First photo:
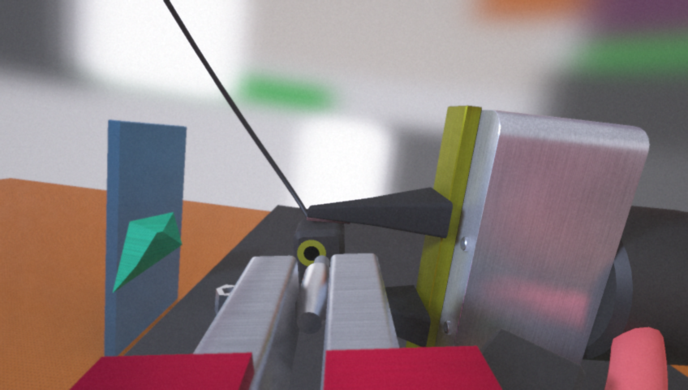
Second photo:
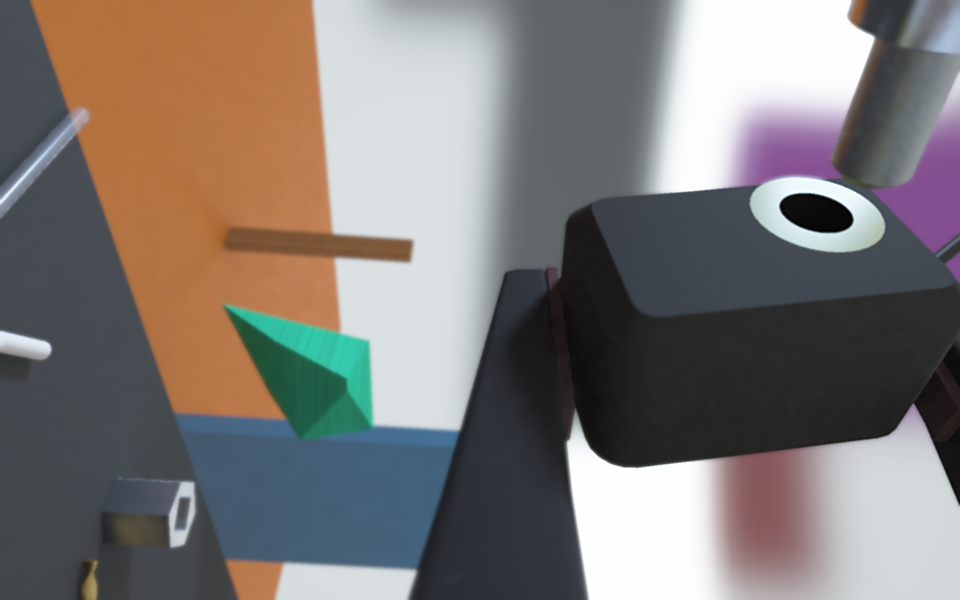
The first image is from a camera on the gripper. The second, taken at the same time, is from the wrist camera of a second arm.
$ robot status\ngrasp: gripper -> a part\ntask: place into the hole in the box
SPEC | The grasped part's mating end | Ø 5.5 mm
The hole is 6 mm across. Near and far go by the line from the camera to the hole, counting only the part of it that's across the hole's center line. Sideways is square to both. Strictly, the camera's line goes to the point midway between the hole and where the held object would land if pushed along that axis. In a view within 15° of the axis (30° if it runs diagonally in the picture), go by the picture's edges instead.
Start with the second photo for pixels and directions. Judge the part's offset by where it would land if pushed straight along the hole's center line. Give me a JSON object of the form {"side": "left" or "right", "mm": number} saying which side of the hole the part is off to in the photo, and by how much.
{"side": "right", "mm": 2.4}
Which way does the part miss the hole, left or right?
right
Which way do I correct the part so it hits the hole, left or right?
left
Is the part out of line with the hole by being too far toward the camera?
Yes
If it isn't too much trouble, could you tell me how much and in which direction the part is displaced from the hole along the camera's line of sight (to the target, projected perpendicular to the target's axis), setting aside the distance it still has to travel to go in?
3.6 mm toward the camera
